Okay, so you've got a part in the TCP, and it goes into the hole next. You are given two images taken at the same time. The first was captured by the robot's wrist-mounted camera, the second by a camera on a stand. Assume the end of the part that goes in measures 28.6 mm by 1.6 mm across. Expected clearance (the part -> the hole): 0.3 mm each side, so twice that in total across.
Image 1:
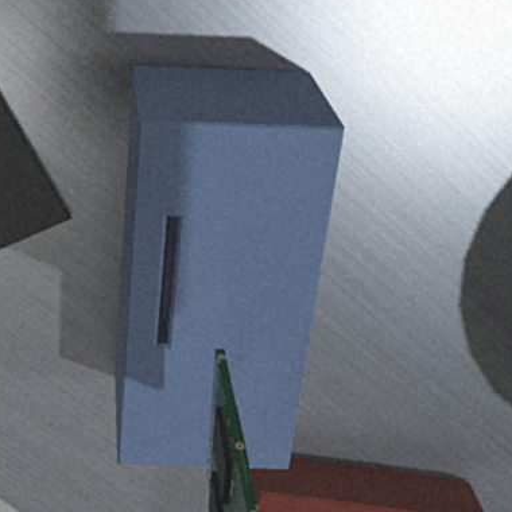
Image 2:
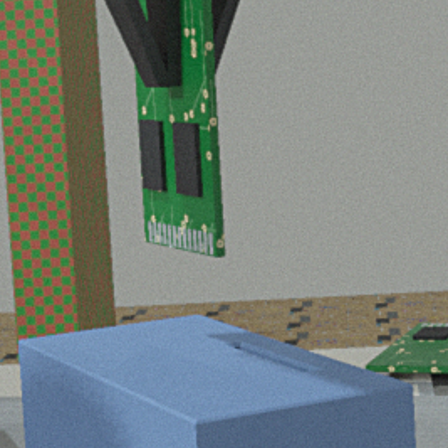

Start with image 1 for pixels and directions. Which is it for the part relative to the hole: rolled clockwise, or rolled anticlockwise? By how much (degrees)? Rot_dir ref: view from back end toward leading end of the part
anticlockwise, 2°
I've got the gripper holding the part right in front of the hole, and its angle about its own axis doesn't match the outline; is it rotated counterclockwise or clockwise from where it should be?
It's rotated 2° counterclockwise from where it should be.
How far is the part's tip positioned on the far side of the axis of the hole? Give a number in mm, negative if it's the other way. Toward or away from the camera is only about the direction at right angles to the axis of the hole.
16.5
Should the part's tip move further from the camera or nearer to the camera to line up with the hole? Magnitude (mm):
nearer, 16.5 mm
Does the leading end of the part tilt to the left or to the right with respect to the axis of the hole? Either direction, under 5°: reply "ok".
ok
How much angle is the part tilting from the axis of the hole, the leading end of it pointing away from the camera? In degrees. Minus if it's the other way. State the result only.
0
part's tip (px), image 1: [215, 412]
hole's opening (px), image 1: [167, 284]
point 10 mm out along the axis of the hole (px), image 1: [171, 316]
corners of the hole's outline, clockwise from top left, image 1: [167, 217], [178, 218], [167, 345], [156, 345]
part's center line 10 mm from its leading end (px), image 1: [222, 454]
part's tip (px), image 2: [183, 249]
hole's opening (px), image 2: [271, 356]
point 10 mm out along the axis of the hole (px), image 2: [268, 297]
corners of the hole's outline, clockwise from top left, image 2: [228, 344], [240, 342], [317, 369], [305, 371]
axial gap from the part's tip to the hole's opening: 17.5 mm
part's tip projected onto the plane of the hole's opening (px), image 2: [189, 349]
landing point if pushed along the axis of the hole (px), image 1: [203, 349]
